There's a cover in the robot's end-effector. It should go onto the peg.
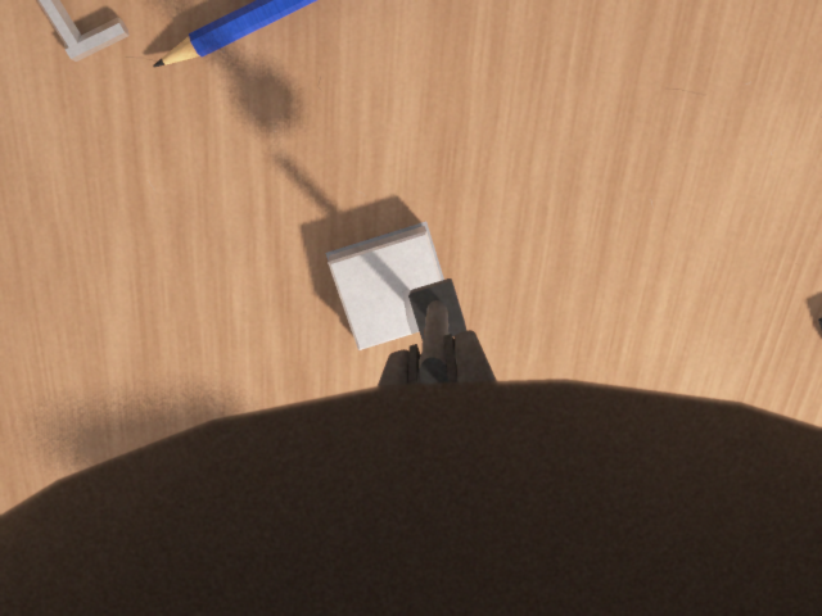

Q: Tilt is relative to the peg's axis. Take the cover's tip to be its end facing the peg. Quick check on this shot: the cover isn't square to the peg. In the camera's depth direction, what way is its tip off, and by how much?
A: Away from the camera, 8°

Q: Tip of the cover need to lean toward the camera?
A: Yes

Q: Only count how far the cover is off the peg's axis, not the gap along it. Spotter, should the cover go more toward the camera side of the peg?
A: No

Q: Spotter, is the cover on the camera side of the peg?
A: Yes

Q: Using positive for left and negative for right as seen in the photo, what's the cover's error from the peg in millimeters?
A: -8.4 mm

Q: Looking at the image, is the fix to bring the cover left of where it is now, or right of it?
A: The fix is to bring it left.

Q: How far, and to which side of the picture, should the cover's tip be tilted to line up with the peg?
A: 4° to the left

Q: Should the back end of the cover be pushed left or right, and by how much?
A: Right, 4°

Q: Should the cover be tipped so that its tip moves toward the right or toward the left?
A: Its tip should move toward the left.
